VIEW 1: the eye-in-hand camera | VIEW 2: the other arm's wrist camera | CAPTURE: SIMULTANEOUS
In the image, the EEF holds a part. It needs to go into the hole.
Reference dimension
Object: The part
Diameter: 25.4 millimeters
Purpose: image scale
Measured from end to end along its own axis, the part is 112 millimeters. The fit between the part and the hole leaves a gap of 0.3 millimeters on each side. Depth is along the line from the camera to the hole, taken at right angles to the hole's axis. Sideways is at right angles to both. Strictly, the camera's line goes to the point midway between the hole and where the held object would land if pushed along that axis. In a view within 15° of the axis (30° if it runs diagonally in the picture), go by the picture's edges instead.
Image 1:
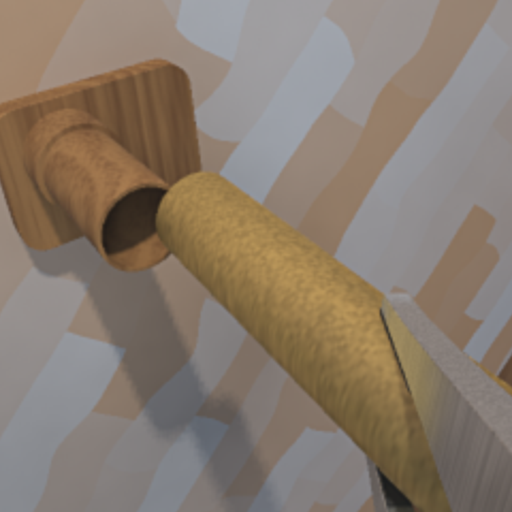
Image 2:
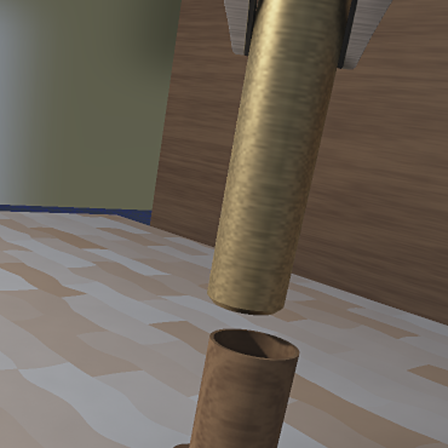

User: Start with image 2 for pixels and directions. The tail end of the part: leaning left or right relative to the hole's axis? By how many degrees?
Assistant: 0°

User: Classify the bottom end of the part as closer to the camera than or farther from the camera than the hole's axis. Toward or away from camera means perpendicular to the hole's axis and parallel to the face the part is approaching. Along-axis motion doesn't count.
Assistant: Farther

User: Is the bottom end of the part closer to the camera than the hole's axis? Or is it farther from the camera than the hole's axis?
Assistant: Farther

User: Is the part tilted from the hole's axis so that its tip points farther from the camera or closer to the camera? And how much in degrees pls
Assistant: 1° farther

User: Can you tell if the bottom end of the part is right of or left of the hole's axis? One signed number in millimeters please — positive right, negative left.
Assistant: -6

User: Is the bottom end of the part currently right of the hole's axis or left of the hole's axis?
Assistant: Left
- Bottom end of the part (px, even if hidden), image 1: (193, 211)
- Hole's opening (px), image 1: (143, 228)
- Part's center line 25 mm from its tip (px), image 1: (240, 252)
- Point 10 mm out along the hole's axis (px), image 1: (159, 244)
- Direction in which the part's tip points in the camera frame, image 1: [-0.49, -0.41, 0.76]
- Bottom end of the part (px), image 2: (244, 304)
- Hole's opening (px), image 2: (254, 343)
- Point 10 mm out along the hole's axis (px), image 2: (260, 313)
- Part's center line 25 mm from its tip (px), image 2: (259, 228)
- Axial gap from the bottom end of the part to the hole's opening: 9 mm
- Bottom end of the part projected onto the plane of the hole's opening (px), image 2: (239, 329)
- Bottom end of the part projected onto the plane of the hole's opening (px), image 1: (179, 199)
